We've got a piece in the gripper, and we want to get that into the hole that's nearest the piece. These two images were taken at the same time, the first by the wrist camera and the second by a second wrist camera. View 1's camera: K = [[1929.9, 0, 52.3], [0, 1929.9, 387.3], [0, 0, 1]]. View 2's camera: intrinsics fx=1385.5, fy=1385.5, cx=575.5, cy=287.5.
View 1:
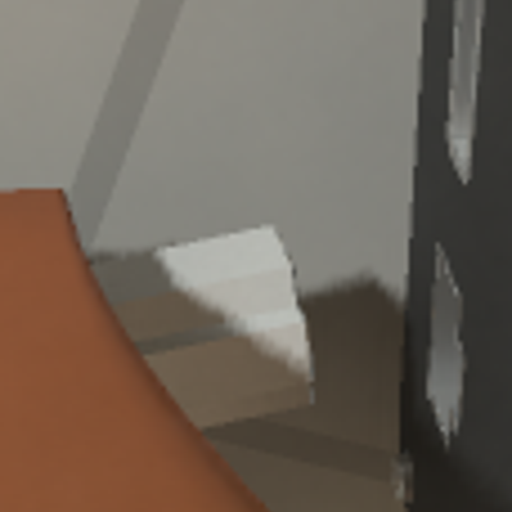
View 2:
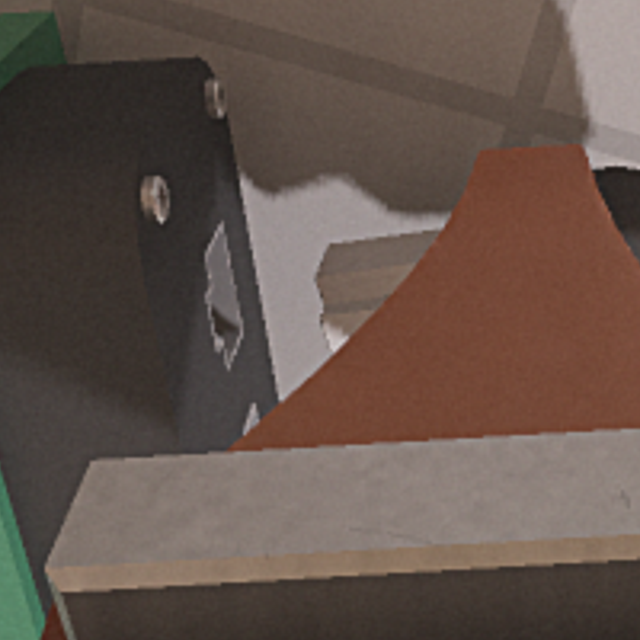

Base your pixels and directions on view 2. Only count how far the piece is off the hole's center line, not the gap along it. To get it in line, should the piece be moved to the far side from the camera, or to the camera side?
To the camera side, 2 mm.
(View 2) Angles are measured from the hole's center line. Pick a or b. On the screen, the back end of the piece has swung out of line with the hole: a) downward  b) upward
b
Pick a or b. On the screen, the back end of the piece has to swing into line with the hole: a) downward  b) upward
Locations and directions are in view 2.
a
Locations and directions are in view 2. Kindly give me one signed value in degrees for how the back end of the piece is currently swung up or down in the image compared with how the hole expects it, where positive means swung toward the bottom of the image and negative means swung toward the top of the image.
-4°
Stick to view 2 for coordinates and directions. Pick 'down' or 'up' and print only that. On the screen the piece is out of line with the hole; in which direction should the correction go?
up
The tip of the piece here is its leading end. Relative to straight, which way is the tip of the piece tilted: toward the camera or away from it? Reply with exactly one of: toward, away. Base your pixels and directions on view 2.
away
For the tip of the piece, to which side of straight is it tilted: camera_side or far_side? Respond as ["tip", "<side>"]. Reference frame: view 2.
["tip", "far_side"]
